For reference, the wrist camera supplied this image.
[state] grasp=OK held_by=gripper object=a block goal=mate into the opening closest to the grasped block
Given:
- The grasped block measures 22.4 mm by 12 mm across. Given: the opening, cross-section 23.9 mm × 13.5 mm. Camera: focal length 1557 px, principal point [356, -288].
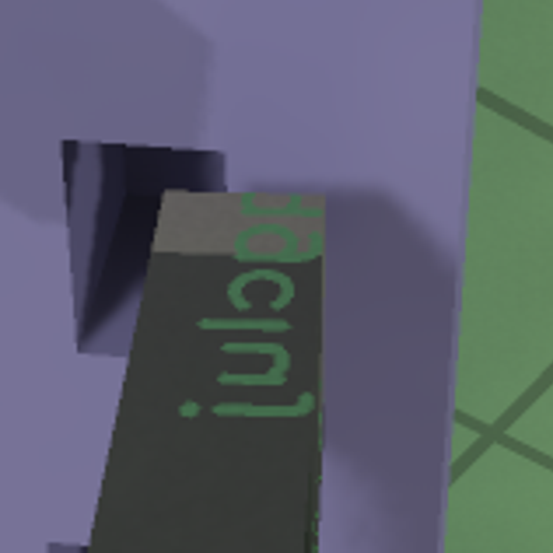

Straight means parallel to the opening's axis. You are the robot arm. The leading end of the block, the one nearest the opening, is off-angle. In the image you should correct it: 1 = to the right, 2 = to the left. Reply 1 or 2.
1
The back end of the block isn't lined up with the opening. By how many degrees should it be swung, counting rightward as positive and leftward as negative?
-2°
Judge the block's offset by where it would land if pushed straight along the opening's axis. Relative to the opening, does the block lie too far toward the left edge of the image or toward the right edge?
It lies too far toward the right edge.
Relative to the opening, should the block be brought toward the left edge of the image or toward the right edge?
It should be brought toward the left edge.
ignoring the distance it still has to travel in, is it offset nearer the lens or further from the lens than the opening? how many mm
nearer the lens, 6.0 mm
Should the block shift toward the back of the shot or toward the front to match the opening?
Toward the back
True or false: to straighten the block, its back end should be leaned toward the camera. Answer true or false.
false
